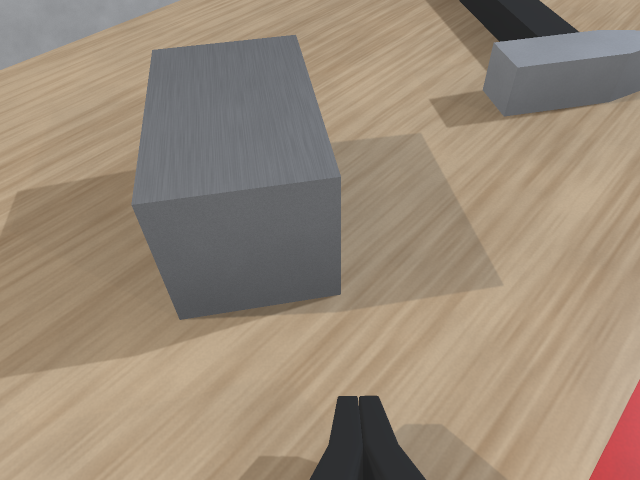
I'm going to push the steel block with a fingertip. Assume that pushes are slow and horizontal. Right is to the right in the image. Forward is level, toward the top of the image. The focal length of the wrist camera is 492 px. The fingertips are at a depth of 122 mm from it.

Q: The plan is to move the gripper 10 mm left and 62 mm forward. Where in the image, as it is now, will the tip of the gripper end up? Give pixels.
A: (318, 251)

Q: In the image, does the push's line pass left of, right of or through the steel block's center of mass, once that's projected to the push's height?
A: Right of it

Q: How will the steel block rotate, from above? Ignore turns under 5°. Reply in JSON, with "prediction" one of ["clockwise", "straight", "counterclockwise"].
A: {"prediction": "counterclockwise"}

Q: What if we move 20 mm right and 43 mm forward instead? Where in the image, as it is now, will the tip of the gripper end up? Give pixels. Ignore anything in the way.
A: (415, 295)

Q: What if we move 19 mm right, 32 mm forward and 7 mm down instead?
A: (415, 337)

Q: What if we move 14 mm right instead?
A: (414, 436)

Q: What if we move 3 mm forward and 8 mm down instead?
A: (357, 438)

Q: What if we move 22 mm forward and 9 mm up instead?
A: (355, 342)

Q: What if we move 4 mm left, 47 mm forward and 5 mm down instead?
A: (339, 298)
